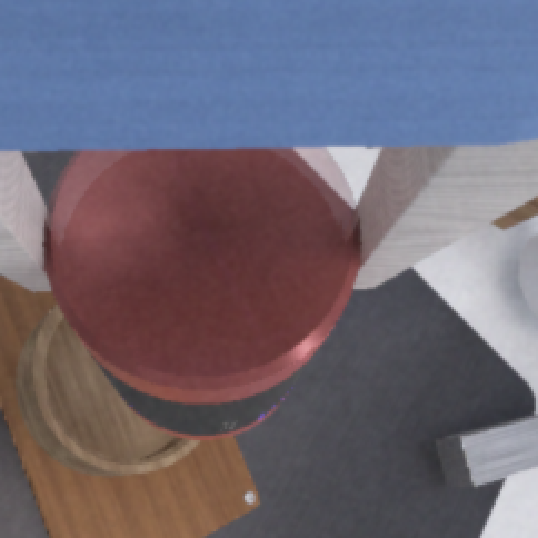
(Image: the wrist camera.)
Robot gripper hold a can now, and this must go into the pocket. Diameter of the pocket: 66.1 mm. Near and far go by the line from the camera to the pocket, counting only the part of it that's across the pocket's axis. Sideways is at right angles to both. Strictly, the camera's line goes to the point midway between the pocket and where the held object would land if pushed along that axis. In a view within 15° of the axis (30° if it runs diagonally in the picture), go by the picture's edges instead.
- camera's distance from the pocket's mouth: 27.8 cm
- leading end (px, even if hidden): (202, 340)
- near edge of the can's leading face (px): (123, 387)
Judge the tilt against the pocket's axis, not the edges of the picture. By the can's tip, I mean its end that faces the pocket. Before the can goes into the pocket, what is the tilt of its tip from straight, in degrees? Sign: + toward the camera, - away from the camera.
-22°
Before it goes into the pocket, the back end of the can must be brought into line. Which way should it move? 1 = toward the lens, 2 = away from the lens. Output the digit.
2
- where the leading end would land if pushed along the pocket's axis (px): (145, 368)
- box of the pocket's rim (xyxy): [46, 286, 211, 459]
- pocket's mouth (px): (132, 369)
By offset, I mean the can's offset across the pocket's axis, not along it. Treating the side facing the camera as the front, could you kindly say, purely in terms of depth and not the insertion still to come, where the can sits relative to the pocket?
Behind it
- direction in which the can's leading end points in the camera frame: [0.02, 0.33, 0.94]
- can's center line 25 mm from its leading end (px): (202, 320)
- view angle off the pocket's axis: 21°
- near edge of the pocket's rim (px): (55, 407)
